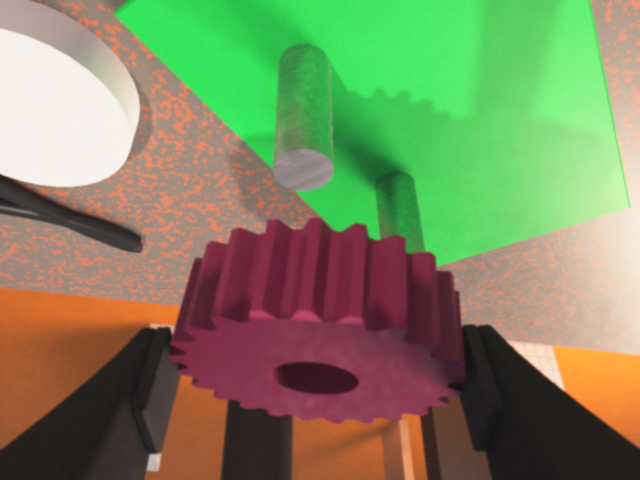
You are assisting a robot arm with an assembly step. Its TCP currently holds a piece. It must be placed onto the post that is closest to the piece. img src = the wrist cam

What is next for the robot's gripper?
Swing the piece's back end 6 degrees right, pivoting on its leading end. Move the piece 4 mm left and 1 mm away from the camera. Then guide it straight on.
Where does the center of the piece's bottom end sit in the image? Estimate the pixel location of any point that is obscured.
(322, 299)
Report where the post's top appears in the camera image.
(303, 171)
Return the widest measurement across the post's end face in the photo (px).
61
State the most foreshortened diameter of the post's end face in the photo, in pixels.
42
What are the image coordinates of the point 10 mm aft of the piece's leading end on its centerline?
(317, 350)
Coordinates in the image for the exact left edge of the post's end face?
(272, 171)
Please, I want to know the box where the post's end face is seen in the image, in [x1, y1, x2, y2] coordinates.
[272, 149, 333, 190]
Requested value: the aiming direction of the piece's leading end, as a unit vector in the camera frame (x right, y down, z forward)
[0.10, -0.81, 0.58]
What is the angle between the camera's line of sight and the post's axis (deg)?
47
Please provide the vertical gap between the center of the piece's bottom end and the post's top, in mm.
32
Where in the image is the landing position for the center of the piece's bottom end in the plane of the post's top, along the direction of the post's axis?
(320, 169)
